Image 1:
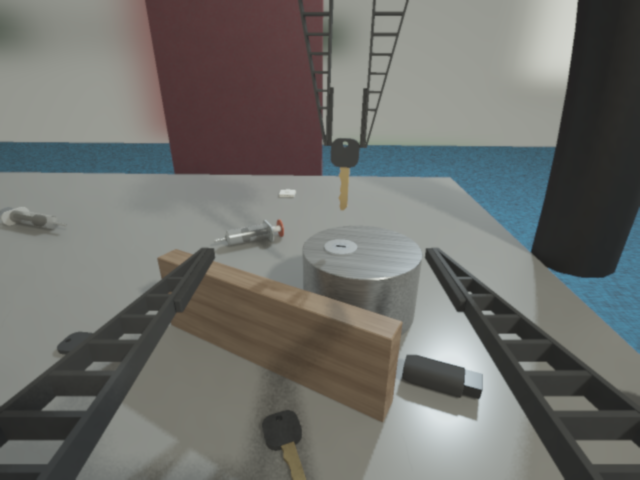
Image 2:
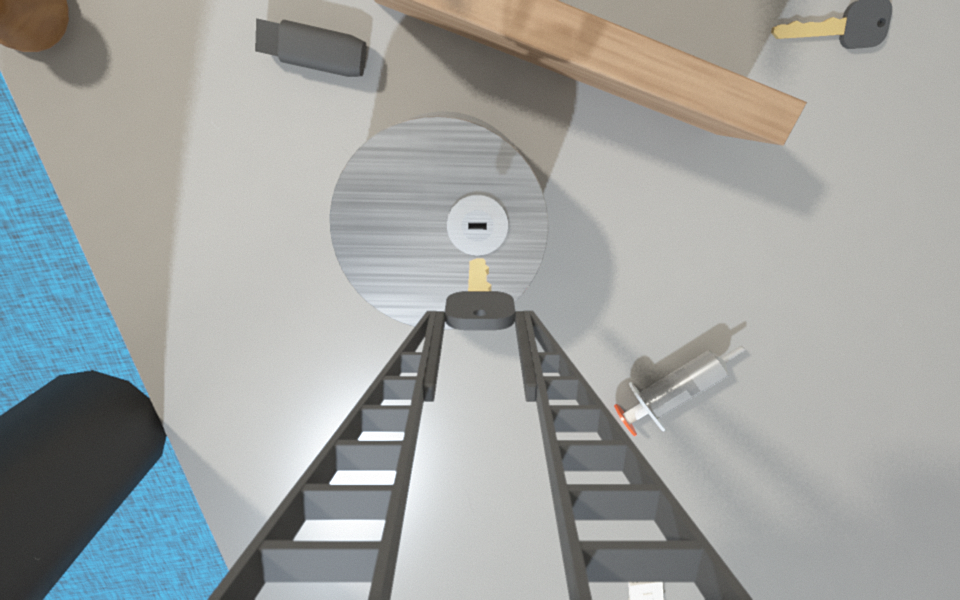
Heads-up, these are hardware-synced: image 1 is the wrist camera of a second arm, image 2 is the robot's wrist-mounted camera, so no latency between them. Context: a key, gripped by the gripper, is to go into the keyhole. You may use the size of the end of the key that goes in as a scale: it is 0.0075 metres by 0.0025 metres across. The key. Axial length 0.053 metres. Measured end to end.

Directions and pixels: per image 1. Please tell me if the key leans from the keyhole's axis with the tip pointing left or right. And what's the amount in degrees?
Left, 1 degree
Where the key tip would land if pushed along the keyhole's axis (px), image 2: [478, 241]
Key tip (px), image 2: [479, 261]
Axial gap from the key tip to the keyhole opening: 27.6 mm
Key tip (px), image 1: [342, 209]
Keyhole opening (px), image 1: [340, 246]
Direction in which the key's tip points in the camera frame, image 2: [0.00, -0.40, 0.92]
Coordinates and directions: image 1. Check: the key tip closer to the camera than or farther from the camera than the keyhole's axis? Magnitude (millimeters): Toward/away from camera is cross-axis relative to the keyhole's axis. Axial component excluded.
Farther, 6.8 mm
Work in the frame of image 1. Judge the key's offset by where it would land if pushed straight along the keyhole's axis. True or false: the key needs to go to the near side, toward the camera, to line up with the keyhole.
True
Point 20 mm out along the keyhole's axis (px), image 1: [341, 222]
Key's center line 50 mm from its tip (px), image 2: [479, 319]
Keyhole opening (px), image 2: [477, 226]
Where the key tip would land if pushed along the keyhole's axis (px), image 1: [341, 242]
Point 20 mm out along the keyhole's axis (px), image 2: [478, 238]
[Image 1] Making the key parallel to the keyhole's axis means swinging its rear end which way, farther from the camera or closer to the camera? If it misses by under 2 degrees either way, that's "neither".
neither
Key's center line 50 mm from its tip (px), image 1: [345, 142]
